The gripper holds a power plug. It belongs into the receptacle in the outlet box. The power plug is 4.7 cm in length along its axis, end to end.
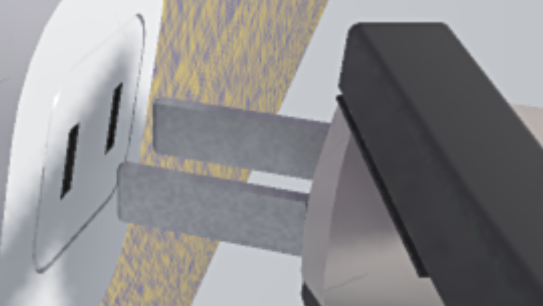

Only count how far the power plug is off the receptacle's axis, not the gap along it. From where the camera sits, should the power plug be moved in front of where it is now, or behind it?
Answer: in front
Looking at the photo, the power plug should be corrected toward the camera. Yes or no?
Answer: Yes
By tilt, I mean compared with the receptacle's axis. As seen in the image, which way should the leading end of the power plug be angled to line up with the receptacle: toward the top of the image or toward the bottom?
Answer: top
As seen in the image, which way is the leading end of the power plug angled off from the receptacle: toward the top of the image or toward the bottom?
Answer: bottom
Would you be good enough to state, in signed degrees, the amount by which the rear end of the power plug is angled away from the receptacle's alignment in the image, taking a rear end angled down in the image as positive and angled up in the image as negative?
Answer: -6°
